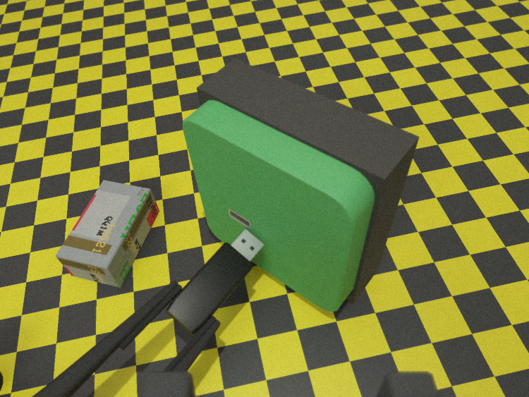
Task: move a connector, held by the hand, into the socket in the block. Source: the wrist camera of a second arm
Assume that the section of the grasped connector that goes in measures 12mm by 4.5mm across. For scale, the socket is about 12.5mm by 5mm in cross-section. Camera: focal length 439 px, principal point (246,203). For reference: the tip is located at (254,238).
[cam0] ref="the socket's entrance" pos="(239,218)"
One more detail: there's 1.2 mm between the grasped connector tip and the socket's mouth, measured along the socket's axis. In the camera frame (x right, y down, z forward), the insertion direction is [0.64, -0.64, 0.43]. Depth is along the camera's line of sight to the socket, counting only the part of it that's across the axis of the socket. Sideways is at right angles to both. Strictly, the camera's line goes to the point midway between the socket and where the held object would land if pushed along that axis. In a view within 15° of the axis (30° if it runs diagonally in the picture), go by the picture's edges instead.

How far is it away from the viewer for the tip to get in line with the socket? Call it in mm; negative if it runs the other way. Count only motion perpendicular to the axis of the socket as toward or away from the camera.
-1.8

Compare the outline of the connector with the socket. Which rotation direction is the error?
Clockwise

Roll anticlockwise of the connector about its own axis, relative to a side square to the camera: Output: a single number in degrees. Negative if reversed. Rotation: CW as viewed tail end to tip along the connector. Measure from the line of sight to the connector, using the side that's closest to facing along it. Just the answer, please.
4.0
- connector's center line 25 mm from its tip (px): (220,275)
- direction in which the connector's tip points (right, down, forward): [0.62, -0.65, 0.44]
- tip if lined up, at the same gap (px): (238,220)
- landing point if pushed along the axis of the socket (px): (255,236)
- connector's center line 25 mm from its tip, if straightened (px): (219,274)
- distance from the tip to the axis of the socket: 11.5 mm
